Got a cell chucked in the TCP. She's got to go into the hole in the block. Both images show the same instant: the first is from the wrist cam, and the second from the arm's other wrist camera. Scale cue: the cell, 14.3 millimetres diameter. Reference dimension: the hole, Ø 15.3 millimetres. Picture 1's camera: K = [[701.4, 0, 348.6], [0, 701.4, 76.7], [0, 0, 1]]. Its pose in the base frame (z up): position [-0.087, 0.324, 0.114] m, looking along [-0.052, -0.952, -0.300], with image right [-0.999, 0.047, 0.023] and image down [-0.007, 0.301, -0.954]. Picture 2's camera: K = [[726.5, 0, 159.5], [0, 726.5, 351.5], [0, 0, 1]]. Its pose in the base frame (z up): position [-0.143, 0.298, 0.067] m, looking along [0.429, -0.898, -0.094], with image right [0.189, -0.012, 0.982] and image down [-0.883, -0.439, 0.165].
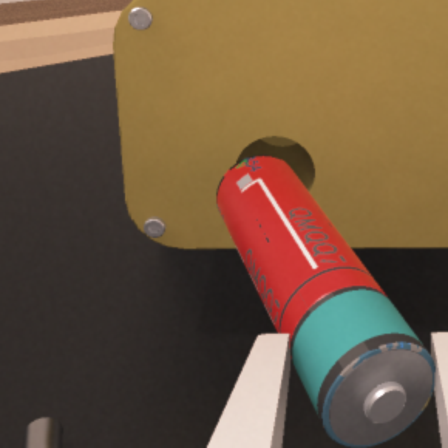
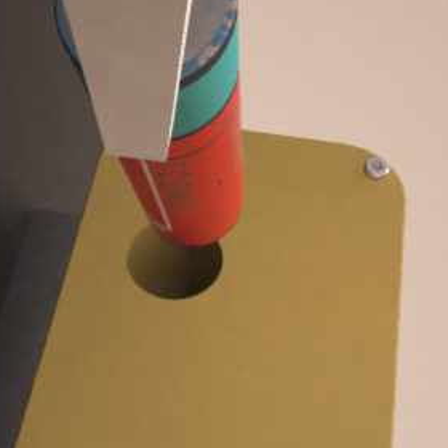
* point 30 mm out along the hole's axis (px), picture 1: (264, 259)
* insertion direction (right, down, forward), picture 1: [-0.05, -0.30, 0.95]
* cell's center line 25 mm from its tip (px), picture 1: (306, 272)
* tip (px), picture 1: (256, 191)
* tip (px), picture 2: (193, 199)
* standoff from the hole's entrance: 11.9 mm
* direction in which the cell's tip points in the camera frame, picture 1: [-0.40, -0.33, 0.86]
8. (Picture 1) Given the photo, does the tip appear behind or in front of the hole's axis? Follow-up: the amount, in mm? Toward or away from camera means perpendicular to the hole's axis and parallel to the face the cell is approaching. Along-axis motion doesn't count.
1.9 mm in front
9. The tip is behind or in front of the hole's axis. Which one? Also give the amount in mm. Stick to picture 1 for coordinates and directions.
1.9 mm in front
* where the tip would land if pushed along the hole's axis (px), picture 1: (261, 162)
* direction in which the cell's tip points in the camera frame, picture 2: [0.12, 0.10, 0.99]
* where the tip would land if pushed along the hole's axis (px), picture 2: (191, 246)
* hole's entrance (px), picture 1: (274, 173)
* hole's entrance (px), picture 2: (174, 257)
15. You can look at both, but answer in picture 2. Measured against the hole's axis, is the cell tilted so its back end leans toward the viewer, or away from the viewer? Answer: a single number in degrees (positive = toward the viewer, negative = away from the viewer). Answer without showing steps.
20
